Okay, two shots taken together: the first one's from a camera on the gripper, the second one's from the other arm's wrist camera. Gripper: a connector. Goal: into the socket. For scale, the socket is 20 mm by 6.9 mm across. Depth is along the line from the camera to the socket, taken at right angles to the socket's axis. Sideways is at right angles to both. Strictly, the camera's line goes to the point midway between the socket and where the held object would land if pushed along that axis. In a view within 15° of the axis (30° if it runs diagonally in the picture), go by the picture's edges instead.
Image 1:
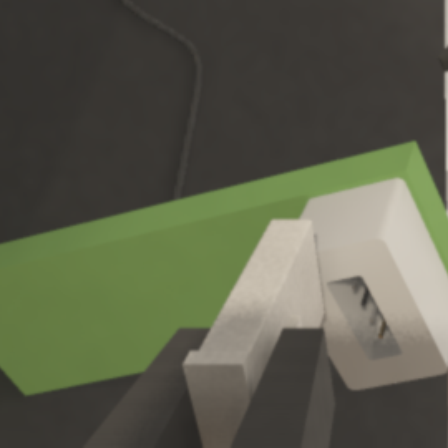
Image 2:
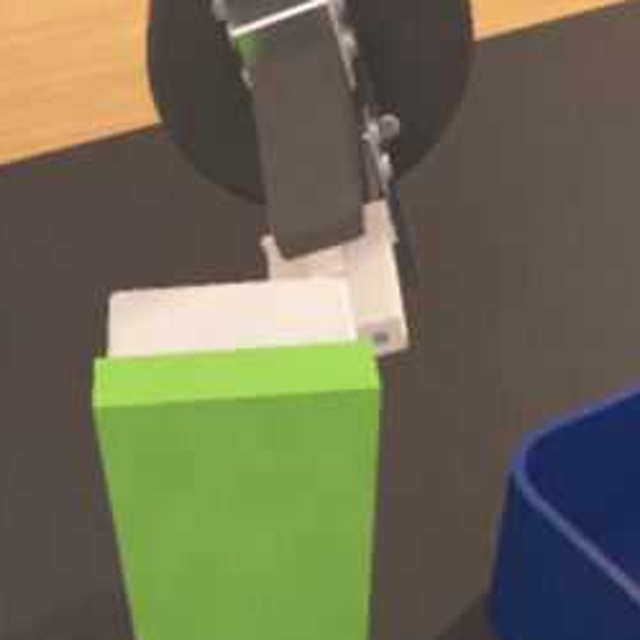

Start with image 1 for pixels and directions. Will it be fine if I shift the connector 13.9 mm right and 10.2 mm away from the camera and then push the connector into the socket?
No. Swing the connector's rear end 4 degrees away from the camera, pivoting on its leading end. Twist it 17 degrees counterclockwise, as seen from its rear end. Then make that move, and slide it straight in.
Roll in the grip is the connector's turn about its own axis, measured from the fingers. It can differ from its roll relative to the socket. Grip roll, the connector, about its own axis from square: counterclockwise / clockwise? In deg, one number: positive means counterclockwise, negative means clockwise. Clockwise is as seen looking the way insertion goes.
0
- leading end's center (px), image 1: [298, 267]
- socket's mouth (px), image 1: [365, 319]
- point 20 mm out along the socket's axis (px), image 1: [333, 423]
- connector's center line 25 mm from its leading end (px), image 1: [241, 396]
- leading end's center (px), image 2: [341, 349]
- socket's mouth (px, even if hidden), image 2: [231, 345]
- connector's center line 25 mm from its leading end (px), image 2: [330, 253]
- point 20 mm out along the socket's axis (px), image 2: [225, 271]
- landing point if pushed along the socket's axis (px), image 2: [343, 361]
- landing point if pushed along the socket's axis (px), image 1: [304, 255]
